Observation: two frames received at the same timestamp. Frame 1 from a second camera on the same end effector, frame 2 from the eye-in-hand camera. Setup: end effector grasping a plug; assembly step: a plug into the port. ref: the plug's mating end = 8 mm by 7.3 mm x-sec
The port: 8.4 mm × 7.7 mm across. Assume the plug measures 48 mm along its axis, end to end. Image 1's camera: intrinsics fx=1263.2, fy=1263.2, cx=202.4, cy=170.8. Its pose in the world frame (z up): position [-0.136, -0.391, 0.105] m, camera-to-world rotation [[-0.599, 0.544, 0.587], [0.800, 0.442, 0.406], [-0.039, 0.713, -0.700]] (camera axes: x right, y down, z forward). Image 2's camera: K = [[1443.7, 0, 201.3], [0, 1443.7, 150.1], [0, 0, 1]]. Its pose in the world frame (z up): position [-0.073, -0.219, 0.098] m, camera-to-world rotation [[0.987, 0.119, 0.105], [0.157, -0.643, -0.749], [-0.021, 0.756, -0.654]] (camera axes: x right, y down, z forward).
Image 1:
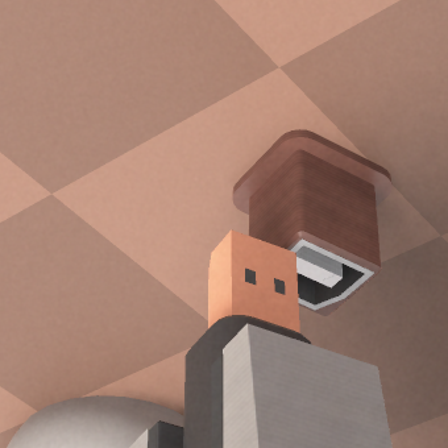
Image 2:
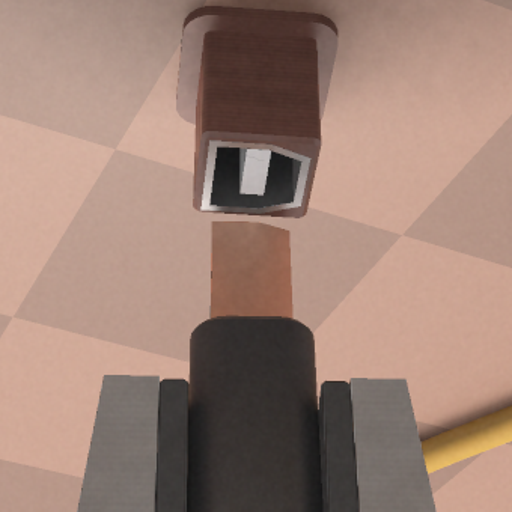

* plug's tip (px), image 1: (247, 258)
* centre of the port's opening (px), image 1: (314, 277)
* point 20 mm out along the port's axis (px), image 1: (318, 430)
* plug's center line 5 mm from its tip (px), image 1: (247, 295)
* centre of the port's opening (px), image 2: (255, 179)
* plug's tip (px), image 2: (249, 247)
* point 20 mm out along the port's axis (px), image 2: (256, 366)
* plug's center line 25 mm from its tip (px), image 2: (253, 480)
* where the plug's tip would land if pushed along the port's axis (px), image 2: (249, 237)
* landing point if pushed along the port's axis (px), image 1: (247, 250)

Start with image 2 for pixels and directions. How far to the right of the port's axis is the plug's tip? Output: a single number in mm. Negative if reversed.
-0.6

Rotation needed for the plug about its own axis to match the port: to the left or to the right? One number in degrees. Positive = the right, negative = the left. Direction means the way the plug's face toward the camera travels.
4

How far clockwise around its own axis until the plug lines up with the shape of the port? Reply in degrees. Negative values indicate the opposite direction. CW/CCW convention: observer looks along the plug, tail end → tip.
4

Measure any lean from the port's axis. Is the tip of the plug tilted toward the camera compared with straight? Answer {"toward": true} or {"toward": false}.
{"toward": false}

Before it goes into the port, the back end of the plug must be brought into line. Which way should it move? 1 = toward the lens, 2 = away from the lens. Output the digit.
2

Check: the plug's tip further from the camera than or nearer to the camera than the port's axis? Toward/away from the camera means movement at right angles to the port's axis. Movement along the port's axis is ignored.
further

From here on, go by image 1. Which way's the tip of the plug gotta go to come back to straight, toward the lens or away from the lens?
Away

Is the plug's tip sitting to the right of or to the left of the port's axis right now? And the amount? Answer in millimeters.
left, 7.4 mm

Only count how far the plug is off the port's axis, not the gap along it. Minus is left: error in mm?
-7.4 mm

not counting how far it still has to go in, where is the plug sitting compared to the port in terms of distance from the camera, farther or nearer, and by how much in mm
nearer, 4.7 mm

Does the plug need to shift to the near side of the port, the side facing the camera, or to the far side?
far
